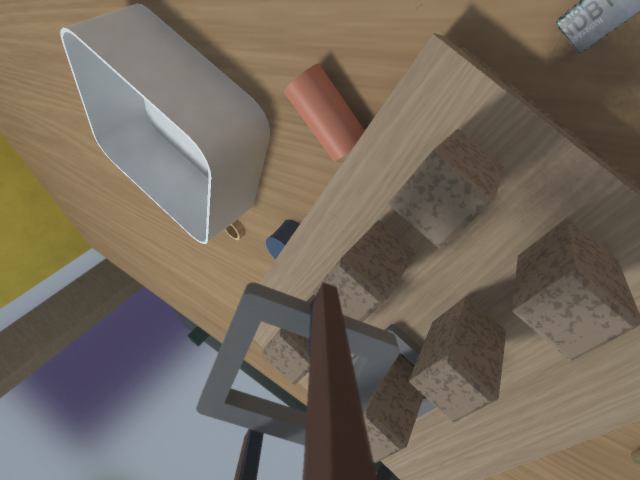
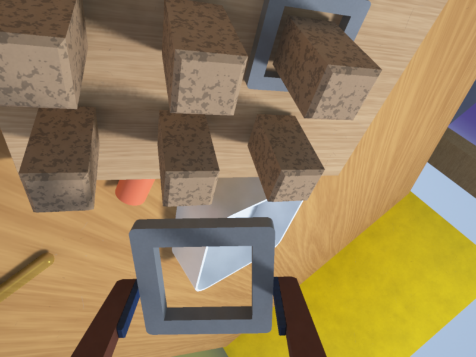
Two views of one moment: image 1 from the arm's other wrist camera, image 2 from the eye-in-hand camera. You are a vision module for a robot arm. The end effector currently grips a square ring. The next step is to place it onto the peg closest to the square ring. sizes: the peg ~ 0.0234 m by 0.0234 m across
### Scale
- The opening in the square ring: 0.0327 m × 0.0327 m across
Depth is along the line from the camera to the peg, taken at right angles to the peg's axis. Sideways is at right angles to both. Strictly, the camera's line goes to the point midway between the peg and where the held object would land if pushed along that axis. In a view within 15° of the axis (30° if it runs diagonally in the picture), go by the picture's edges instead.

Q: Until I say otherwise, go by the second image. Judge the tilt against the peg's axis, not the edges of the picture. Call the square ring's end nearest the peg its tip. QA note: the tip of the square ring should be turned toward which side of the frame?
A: Left

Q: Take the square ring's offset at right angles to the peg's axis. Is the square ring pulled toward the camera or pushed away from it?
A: pulled

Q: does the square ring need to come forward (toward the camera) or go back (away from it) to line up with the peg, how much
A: back, 1.1 mm

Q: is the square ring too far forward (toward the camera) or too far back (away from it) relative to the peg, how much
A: too far forward, 1.1 mm

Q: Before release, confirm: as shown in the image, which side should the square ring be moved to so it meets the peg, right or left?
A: Left

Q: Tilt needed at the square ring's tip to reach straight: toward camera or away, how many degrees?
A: Toward, 25°

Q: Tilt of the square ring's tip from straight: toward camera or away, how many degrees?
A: Away, 25°

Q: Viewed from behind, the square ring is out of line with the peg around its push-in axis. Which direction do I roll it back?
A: Clockwise

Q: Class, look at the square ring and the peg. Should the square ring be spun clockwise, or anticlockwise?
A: clockwise

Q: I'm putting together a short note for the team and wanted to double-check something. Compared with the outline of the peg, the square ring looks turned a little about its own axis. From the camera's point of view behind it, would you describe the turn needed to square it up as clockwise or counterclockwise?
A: Clockwise
